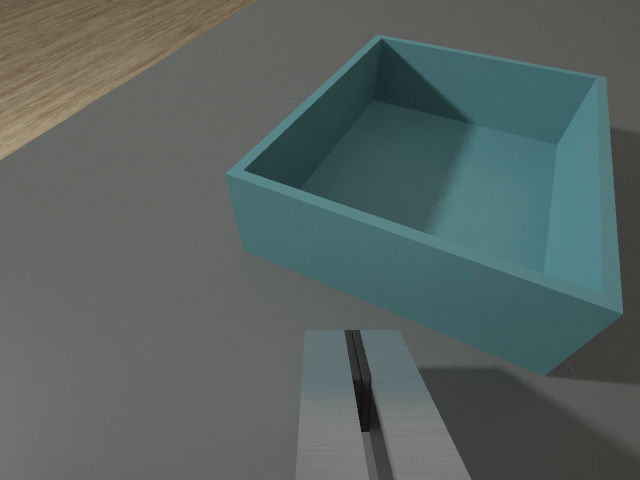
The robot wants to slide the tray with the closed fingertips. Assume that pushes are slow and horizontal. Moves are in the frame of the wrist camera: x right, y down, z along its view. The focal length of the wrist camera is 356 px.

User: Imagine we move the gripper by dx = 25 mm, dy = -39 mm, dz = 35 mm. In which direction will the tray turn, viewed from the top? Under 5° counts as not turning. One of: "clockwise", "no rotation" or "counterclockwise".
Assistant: no rotation

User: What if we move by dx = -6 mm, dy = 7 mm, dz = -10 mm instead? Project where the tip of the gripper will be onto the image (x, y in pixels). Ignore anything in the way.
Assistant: (329, 390)

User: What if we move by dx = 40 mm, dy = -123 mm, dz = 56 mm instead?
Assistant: (430, 30)
